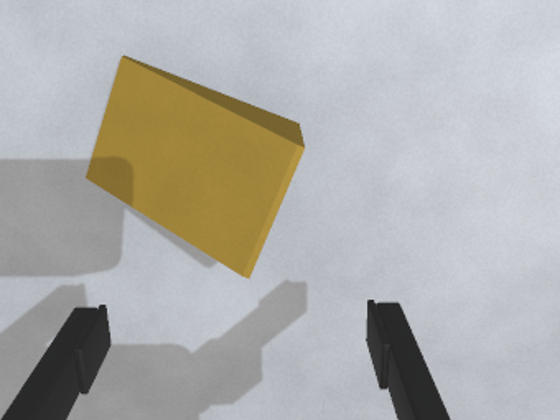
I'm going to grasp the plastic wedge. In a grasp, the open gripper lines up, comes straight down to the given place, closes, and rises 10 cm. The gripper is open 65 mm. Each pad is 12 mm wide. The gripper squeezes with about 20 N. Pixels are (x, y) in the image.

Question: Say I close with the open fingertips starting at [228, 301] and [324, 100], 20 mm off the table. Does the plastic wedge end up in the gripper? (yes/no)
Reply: yes
